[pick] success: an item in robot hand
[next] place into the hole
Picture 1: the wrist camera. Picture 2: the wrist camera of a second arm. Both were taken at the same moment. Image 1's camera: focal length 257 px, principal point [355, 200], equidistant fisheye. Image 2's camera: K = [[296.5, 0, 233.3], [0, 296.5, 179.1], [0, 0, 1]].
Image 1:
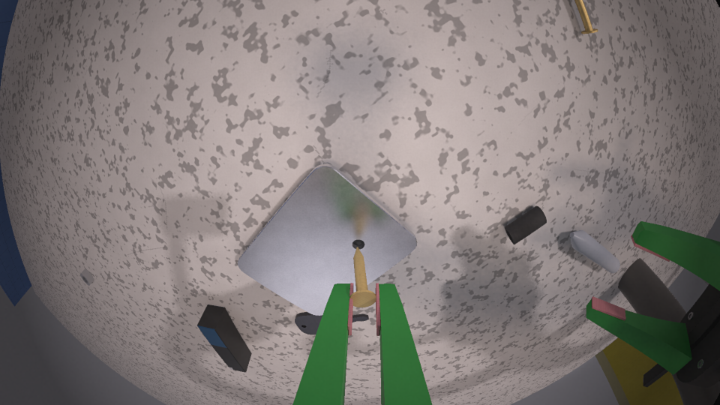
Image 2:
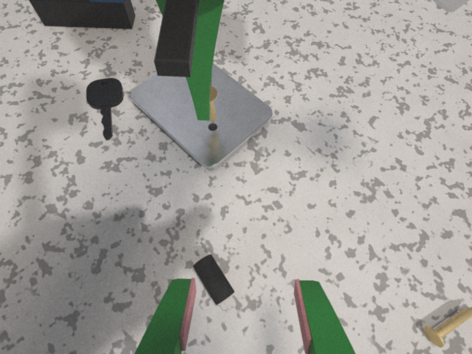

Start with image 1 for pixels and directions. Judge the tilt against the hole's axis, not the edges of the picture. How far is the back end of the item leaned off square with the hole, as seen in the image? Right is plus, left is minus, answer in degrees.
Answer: 4°
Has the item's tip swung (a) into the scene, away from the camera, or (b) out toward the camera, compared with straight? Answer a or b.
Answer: b
